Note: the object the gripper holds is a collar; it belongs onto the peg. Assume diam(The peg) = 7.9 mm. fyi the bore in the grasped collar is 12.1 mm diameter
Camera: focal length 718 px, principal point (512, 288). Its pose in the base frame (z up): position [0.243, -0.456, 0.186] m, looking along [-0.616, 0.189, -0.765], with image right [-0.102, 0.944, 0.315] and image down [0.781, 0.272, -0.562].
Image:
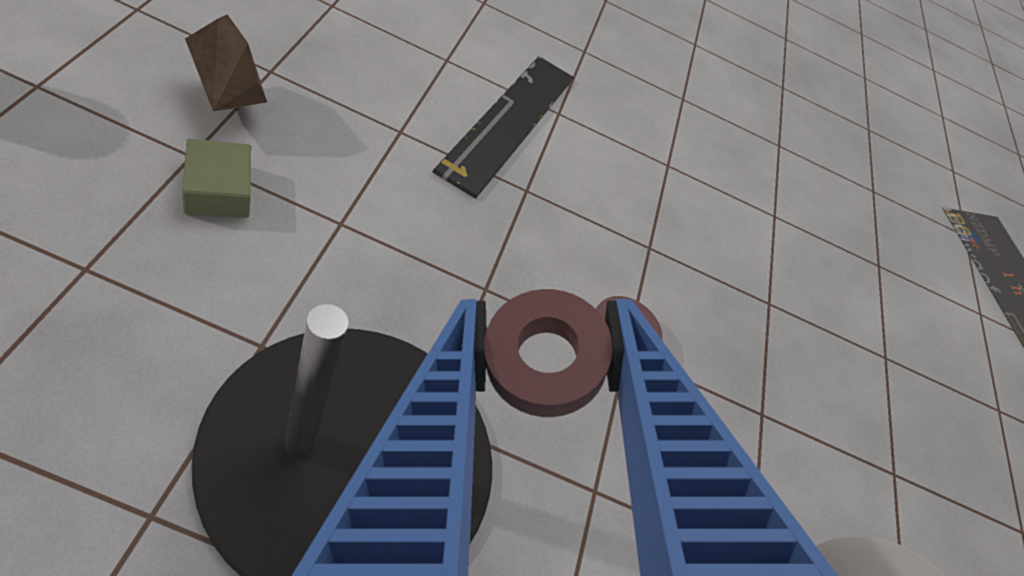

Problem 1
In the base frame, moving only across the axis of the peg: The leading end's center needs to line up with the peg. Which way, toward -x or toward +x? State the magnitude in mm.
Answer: 1.9 mm +x
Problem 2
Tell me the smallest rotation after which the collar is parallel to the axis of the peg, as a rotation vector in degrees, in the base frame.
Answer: [-17, -8, 0]
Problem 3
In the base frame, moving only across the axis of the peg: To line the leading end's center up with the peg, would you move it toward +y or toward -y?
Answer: -y
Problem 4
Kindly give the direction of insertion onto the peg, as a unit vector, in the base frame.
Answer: [0.00, 0.00, -1.00]
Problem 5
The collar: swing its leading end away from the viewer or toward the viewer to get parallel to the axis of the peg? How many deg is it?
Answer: 12° toward
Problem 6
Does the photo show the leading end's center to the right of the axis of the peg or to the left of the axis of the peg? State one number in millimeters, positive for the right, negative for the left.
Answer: 42.9
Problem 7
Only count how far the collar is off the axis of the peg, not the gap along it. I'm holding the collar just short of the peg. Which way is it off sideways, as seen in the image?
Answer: Right.
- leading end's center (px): (546, 359)
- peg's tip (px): (327, 321)
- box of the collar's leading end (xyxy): [485, 305, 607, 417]
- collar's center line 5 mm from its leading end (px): (547, 349)
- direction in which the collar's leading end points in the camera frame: [0.00, 0.50, 0.87]
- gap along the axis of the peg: 4.2 mm
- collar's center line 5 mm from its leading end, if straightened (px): (555, 347)
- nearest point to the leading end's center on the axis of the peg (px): (330, 309)
